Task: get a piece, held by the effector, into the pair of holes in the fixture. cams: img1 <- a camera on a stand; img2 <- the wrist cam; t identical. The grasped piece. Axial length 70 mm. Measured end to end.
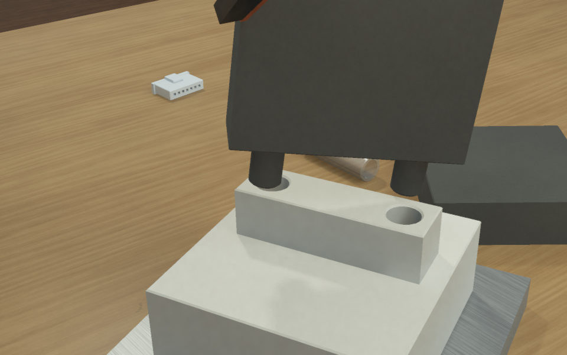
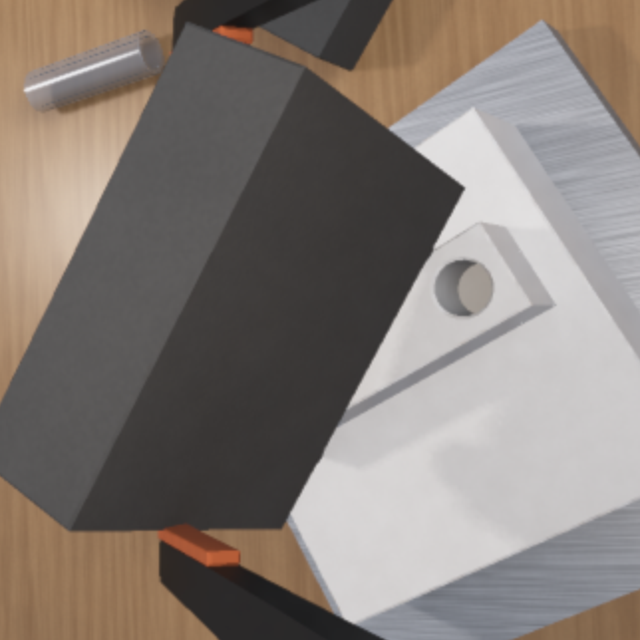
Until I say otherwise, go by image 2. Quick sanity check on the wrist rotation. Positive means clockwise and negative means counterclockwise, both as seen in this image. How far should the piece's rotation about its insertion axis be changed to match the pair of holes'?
33°

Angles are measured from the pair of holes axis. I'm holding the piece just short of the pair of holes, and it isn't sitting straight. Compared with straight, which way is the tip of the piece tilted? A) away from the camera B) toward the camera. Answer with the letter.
A

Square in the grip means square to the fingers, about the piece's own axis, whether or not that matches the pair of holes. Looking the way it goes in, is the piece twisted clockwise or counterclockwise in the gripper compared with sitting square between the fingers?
It's twisted clockwise in the gripper.

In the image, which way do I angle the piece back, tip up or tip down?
Tip up

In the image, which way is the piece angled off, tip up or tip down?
Tip down
